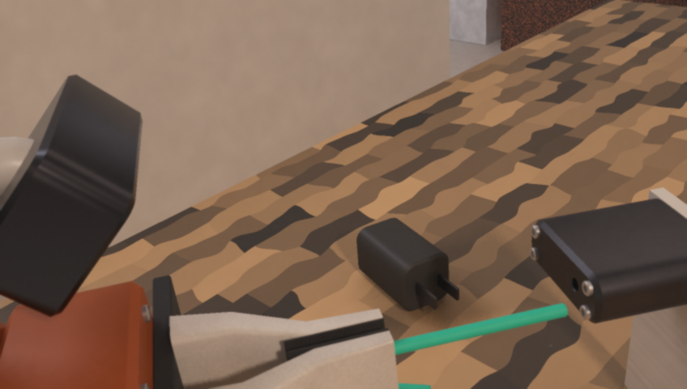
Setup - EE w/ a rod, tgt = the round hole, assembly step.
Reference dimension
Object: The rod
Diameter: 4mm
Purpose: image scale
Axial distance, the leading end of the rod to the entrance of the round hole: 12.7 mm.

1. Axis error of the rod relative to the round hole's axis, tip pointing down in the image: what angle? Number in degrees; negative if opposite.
-1
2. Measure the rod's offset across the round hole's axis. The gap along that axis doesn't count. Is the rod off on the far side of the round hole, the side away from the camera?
No
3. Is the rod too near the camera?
Yes
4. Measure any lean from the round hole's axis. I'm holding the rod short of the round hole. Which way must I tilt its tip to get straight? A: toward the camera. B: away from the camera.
B
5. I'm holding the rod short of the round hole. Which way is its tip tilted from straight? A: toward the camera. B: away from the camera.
A
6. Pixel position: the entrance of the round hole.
[574, 284]
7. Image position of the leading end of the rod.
[565, 309]
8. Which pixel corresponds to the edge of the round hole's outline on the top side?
[572, 277]
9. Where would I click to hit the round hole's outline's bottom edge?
[576, 291]
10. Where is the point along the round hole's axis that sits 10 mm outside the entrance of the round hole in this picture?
[545, 290]
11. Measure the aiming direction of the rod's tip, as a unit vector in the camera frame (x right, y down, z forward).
[0.98, -0.21, 0.06]
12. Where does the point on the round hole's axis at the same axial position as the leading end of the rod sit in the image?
[537, 291]
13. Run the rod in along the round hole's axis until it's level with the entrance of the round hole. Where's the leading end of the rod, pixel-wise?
[606, 301]
